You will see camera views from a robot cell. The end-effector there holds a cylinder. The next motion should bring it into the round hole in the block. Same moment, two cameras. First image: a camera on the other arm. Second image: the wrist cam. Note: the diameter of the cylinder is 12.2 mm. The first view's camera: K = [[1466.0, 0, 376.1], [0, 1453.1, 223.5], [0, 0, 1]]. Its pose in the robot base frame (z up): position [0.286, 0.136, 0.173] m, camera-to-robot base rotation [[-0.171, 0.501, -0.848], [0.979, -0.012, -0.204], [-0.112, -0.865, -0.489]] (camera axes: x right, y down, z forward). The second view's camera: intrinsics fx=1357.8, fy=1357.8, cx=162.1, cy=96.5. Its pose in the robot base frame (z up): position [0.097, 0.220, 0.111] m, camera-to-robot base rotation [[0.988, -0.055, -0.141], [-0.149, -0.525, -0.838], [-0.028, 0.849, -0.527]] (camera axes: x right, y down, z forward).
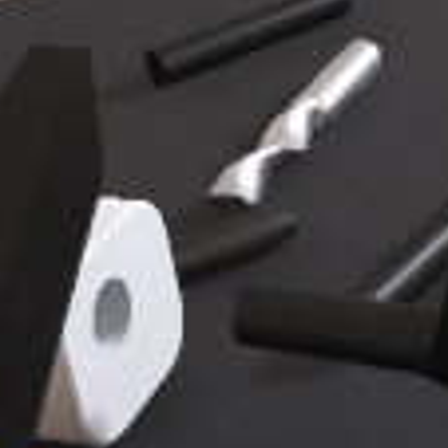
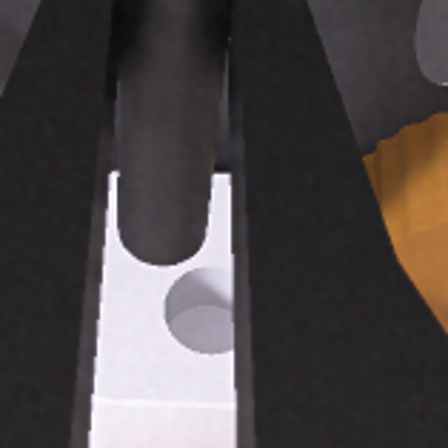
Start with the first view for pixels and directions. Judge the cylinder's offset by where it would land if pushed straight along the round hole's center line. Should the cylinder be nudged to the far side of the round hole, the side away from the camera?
No
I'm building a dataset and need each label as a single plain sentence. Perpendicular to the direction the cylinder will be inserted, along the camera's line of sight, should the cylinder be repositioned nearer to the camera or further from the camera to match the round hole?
It should be repositioned nearer to the camera.
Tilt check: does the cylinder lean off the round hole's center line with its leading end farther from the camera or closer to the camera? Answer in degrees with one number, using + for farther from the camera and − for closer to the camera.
-1
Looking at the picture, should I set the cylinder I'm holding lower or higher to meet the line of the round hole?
lower
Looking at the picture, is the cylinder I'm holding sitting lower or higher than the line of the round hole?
higher
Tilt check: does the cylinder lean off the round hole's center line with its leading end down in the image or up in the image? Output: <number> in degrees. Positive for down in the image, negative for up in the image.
-3
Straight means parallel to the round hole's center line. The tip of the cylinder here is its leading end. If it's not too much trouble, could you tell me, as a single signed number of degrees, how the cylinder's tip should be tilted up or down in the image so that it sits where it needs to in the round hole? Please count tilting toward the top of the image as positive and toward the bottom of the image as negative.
-3°
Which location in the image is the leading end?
(246,312)
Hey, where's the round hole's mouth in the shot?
(112,314)
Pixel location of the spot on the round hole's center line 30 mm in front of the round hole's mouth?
(260,329)
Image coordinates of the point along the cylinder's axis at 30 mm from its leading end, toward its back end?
(400,337)
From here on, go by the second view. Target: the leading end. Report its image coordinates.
(162,226)
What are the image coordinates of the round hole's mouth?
(210,309)
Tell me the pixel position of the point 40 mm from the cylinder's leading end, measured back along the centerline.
(172,47)
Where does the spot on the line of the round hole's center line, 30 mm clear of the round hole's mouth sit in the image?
(219,219)
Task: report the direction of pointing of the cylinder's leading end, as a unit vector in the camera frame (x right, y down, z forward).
[-0.03, 0.58, 0.82]
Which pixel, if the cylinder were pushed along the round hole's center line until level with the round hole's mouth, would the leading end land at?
(161,297)
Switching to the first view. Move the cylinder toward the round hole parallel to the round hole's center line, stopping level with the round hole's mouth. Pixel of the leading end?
(132,301)
